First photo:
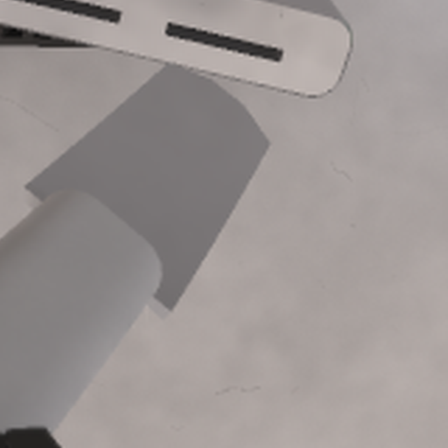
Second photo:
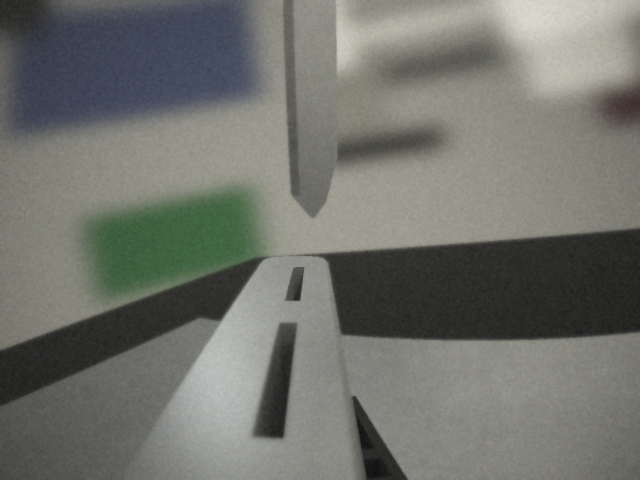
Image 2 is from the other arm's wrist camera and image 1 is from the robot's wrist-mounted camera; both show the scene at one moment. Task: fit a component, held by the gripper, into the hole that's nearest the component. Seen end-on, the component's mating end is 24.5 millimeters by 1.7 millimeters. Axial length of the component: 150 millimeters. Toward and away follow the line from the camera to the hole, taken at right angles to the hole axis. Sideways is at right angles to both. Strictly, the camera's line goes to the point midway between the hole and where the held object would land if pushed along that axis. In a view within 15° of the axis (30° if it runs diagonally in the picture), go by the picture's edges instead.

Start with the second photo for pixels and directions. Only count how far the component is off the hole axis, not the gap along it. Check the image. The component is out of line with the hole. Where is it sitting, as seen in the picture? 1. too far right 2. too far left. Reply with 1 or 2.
1
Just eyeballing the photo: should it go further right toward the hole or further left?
It should go further left.
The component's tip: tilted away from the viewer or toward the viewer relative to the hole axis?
away
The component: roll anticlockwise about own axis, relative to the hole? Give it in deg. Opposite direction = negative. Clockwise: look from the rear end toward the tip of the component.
-19
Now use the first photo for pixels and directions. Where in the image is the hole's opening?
[224, 42]
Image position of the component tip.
[226, 94]
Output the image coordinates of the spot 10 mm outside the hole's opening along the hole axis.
[230, 60]
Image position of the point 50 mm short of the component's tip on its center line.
[149, 188]
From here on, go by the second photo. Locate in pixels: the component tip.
[318, 209]
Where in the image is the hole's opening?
[296, 281]
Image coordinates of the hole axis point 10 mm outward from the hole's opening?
[295, 235]
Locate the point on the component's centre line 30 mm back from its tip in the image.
[315, 61]
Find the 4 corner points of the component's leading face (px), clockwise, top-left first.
[322, 202], [326, 202], [314, 218], [310, 217]
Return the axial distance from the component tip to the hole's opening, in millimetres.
15.5 mm
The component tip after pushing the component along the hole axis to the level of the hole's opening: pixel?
[319, 281]
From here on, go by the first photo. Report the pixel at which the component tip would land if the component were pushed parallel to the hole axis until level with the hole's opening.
[218, 64]
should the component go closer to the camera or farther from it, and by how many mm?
closer to the camera, 4.2 mm
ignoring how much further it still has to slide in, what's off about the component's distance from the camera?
it's too far
